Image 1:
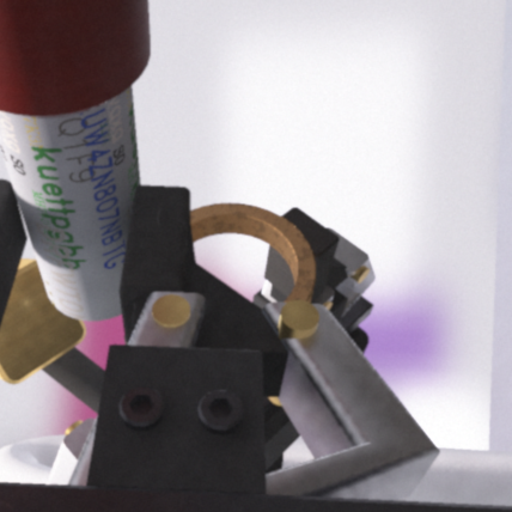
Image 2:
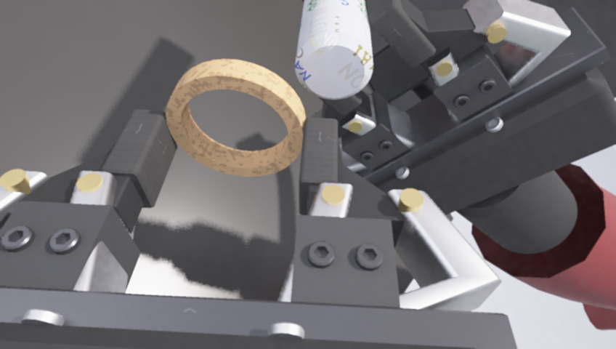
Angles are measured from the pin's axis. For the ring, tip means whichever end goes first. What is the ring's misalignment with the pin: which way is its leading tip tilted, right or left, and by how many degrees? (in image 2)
Right, 2 degrees
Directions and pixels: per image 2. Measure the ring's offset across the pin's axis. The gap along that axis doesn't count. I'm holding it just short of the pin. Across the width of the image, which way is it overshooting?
To the left.
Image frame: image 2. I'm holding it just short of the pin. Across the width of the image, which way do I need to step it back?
To the right.
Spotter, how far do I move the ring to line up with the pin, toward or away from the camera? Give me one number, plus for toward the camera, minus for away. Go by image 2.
+15.2 mm
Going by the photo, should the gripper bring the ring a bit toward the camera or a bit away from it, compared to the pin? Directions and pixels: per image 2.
A bit toward the camera, 15.2 mm.
